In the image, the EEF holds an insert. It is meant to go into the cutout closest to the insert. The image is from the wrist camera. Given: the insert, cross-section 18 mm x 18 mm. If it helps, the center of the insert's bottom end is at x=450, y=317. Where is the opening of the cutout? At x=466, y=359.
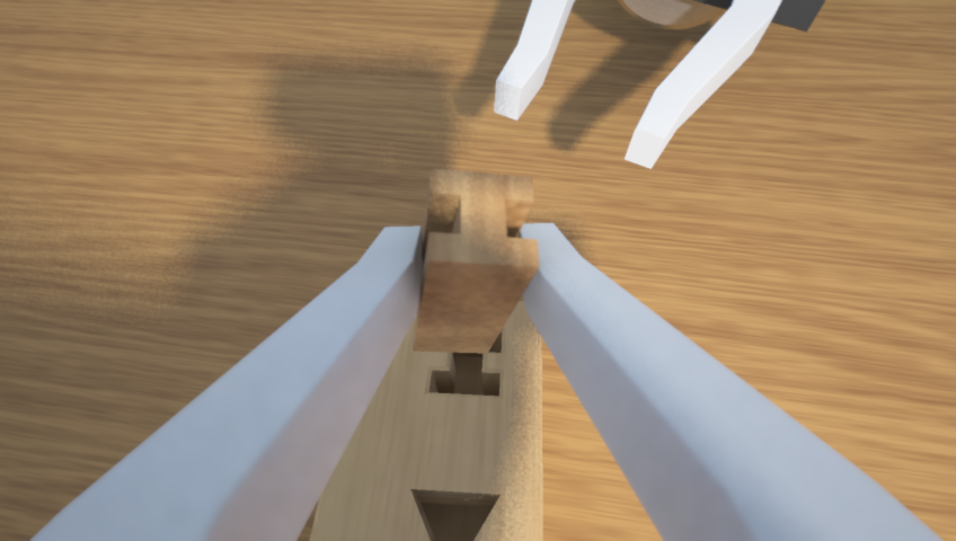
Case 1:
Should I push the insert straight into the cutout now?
No. Swing the insert's back end 10° left and 9° away from the camera, pivoting on its leading end. Turn it 5° clockwise, as seen from its back end. Move the insert 2.5 mm right and 2.0 mm toward the camera. Then guide it straight in.
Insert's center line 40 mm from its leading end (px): x=477, y=235
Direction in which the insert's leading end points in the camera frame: [-0.17, 0.45, 0.87]
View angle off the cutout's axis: 24°
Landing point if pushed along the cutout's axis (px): x=456, y=354
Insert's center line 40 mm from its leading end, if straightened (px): x=433, y=212
